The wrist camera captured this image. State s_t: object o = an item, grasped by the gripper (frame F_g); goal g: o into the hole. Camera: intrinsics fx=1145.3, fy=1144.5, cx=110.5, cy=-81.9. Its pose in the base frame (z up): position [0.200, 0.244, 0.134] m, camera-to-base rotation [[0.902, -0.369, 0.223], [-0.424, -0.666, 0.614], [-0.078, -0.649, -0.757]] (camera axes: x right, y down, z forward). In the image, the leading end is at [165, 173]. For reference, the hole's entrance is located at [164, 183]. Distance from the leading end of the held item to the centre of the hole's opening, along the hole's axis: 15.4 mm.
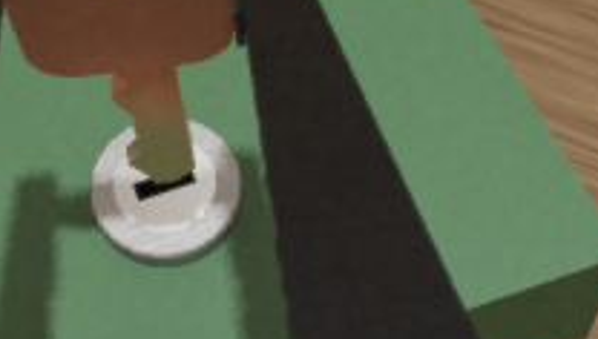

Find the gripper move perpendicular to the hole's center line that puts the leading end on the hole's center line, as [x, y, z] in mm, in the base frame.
[1.2, 6.5, 0.0]
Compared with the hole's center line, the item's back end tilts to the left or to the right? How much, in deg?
0.0°
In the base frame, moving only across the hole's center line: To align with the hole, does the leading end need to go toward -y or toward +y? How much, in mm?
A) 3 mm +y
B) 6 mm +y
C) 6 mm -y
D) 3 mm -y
B
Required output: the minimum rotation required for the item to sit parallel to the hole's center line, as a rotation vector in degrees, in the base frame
[0, 0, 0]
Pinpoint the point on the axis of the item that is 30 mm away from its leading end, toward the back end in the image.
[130, 40]
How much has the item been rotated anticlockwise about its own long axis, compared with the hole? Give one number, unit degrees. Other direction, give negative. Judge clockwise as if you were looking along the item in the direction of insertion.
-13.4
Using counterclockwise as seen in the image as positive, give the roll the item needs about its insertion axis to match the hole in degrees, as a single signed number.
13.4
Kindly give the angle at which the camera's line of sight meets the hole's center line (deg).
26.9°
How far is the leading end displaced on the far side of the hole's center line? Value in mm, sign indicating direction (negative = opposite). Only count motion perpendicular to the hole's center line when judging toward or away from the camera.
-7
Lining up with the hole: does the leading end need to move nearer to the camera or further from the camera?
further
